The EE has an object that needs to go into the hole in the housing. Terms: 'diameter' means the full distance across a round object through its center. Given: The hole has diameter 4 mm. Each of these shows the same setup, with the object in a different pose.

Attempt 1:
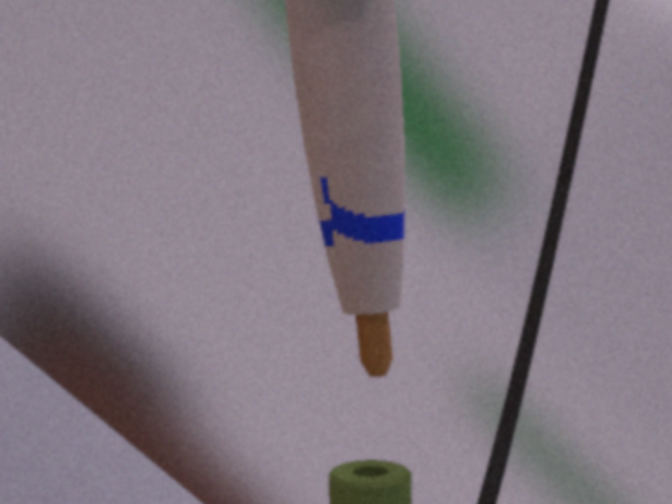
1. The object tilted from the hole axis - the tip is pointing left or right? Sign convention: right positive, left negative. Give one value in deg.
5
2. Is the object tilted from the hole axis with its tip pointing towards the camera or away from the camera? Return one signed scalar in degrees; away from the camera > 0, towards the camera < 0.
-1
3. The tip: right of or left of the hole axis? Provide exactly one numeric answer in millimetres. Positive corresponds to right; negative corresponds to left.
1.0

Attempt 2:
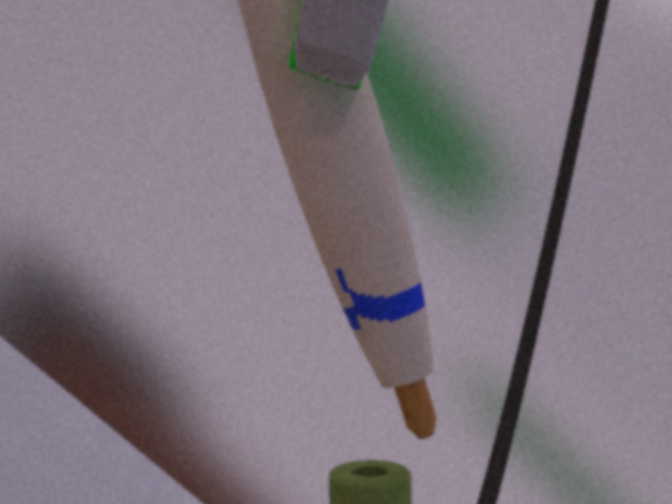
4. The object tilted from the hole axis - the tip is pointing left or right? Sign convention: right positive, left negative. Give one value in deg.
18
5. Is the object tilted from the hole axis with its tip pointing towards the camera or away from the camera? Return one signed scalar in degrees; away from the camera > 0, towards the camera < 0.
1
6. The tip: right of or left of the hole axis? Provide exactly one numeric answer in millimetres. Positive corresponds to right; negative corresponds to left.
6.1

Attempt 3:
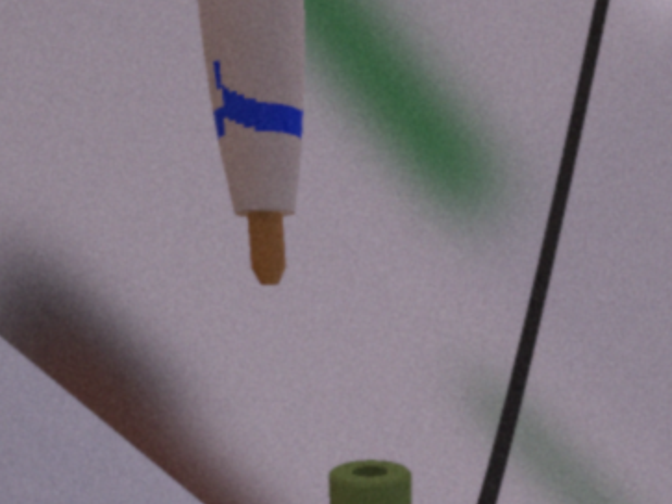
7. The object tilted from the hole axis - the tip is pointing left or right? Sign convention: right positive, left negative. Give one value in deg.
1
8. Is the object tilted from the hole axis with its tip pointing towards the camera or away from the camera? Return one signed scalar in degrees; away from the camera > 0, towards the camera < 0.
-10
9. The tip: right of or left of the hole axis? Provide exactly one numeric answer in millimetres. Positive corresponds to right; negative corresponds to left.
-9.9

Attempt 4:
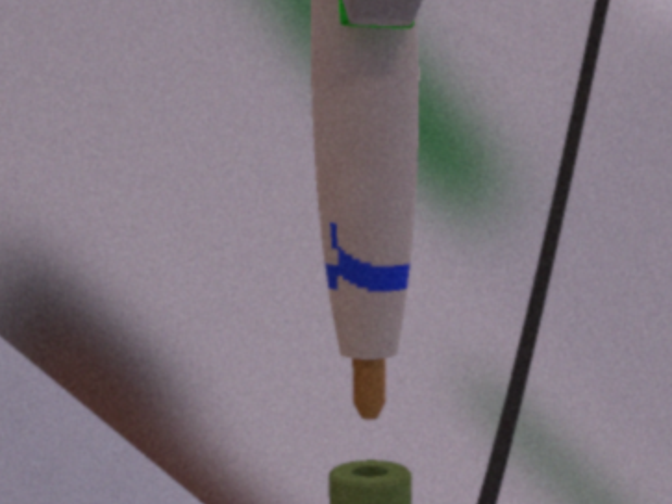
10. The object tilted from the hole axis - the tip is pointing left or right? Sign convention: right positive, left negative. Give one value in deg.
0
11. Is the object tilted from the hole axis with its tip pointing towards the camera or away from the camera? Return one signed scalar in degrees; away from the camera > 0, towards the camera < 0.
0
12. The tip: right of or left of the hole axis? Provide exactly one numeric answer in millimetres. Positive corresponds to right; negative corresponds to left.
0.0

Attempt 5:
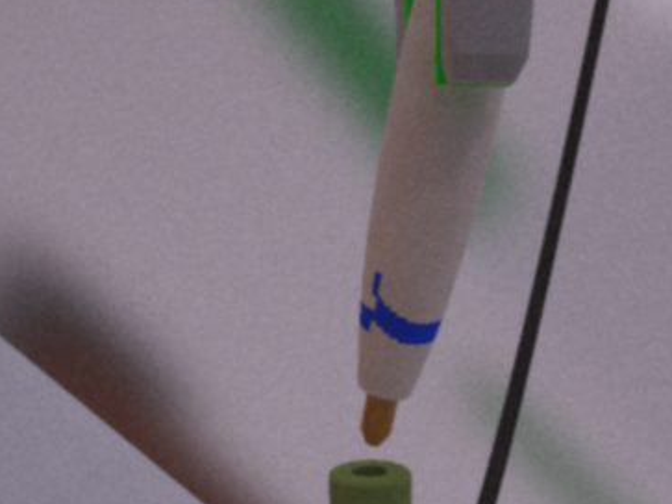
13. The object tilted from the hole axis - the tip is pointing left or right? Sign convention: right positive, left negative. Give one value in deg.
-11
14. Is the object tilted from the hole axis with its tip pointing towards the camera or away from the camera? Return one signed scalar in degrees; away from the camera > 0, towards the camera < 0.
12
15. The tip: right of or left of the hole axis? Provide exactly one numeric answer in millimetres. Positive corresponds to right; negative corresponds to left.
0.3

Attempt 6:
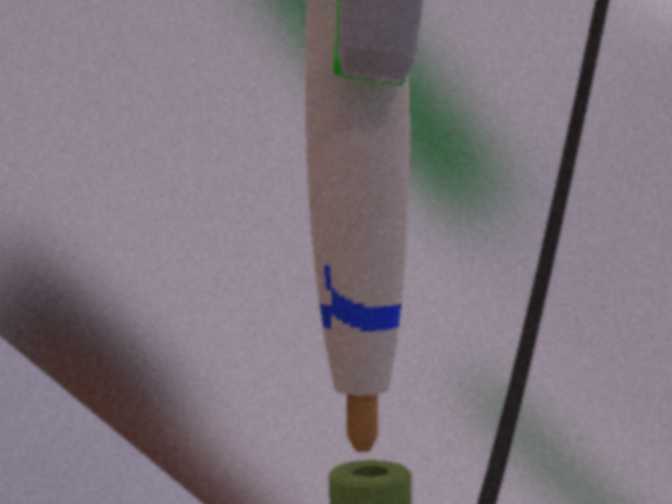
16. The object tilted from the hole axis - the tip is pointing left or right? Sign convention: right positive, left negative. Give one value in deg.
0
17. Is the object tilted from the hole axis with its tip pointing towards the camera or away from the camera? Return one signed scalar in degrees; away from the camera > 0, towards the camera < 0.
0
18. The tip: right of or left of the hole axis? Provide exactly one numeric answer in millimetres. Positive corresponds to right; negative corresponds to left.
-0.8

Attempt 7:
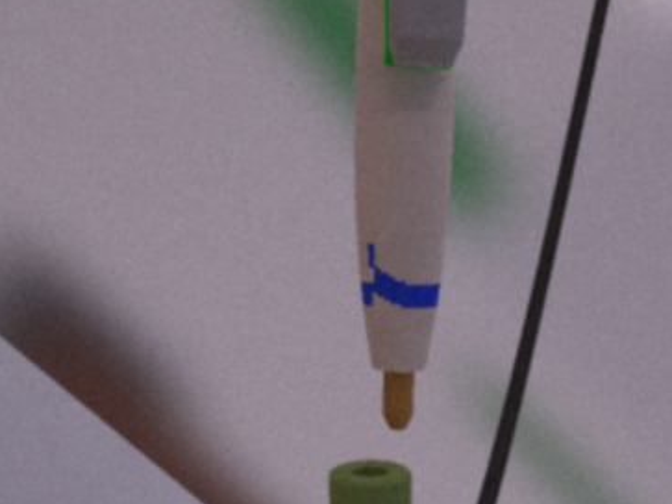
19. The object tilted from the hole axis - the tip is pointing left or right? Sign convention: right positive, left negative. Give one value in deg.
-1
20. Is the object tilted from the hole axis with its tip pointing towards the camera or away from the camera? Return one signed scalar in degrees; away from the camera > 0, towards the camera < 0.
-3
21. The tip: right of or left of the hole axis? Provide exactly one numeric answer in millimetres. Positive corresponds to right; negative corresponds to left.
3.1

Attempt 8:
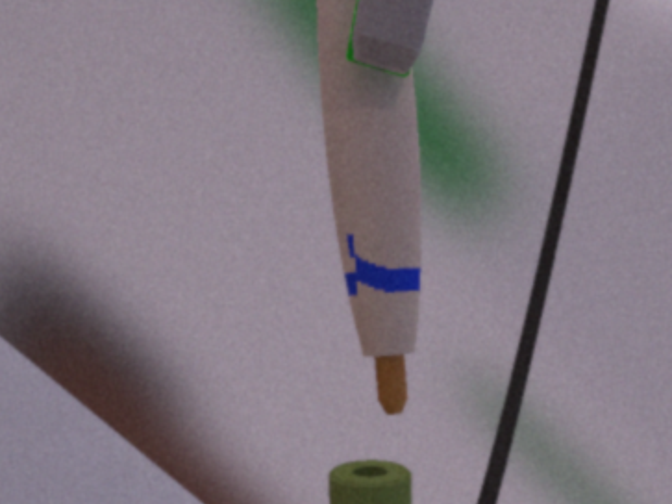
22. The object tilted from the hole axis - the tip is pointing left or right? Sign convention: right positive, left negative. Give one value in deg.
4
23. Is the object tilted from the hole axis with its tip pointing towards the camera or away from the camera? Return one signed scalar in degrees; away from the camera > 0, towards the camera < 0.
-7
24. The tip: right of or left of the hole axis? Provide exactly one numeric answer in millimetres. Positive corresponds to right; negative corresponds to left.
2.8
